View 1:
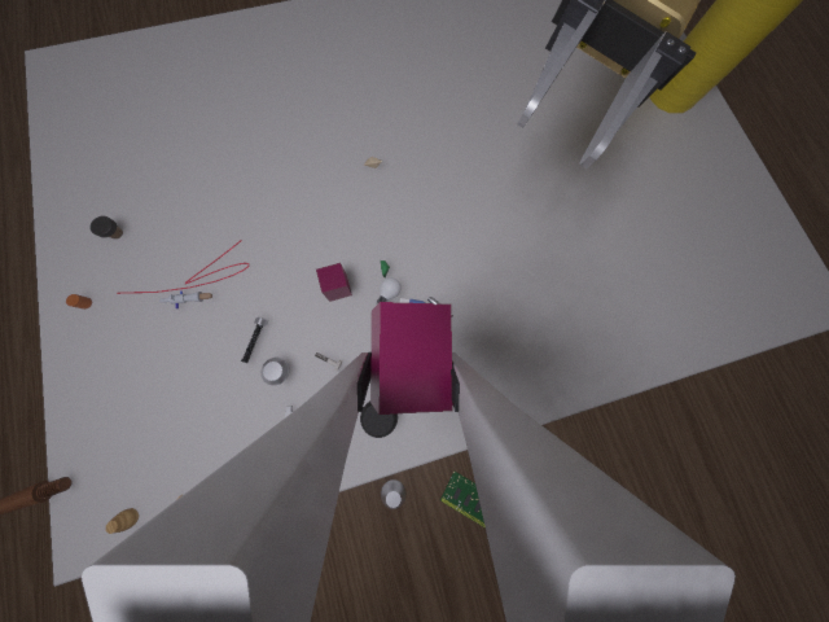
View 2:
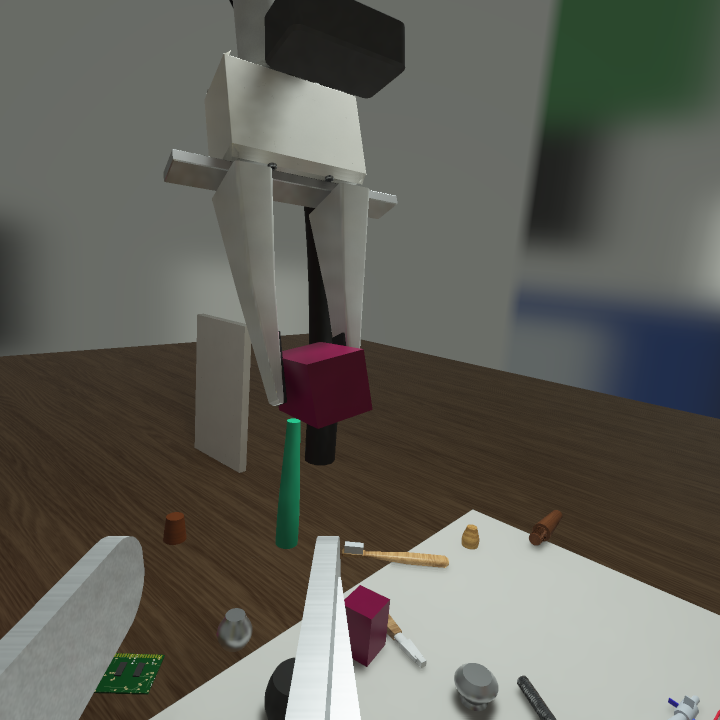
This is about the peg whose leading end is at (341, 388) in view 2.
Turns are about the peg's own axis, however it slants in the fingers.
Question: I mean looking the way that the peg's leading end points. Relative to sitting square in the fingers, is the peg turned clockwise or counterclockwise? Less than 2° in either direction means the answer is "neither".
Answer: clockwise
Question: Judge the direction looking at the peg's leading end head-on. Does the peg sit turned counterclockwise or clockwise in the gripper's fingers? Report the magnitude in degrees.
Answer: 13° counterclockwise
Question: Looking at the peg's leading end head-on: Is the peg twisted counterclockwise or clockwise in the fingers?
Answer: counterclockwise
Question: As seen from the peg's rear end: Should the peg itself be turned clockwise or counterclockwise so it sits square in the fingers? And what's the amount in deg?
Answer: 13° counterclockwise
